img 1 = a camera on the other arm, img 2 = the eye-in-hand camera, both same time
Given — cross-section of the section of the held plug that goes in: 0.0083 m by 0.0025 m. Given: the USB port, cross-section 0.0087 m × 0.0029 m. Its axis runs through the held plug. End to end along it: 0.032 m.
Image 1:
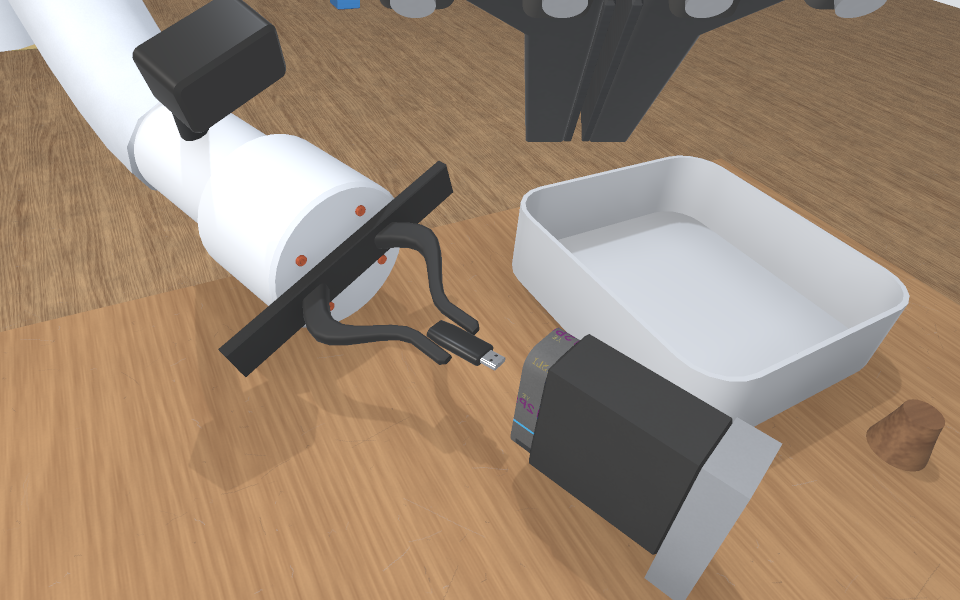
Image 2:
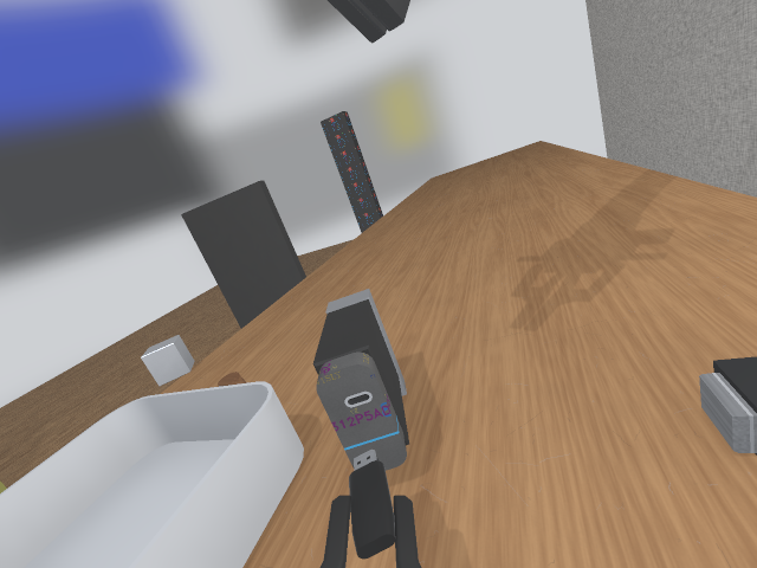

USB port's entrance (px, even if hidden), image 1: (535, 368)
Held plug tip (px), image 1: (500, 364)
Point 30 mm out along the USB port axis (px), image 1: (473, 328)
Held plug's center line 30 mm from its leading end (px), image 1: (438, 330)
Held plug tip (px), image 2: (364, 455)
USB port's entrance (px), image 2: (358, 399)
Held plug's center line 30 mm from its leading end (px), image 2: (375, 539)
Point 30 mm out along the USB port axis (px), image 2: (356, 461)
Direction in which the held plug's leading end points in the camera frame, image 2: [-0.14, -0.26, 0.96]
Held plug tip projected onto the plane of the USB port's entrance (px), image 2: (364, 423)
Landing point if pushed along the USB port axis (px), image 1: (534, 386)
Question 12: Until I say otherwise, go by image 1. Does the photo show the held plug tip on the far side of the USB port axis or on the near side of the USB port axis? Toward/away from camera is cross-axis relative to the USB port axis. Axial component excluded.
Far side
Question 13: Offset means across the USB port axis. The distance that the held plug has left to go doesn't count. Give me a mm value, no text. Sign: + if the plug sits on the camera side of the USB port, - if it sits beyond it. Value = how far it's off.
-9.5
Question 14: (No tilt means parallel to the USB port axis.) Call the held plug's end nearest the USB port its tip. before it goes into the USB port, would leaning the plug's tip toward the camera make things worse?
no
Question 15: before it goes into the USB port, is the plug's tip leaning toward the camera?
no
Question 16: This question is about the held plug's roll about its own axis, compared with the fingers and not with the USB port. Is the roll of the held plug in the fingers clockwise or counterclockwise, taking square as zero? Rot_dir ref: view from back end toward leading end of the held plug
Counterclockwise
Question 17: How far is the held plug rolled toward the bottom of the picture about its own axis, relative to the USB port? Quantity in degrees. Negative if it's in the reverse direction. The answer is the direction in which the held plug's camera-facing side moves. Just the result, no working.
-7
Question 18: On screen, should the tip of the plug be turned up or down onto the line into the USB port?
down
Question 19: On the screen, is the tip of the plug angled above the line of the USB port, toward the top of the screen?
Yes
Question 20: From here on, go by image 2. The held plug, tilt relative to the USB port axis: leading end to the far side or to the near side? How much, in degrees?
Far side, 2 degrees
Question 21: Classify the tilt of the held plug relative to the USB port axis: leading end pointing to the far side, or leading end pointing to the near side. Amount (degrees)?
Far side, 2 degrees
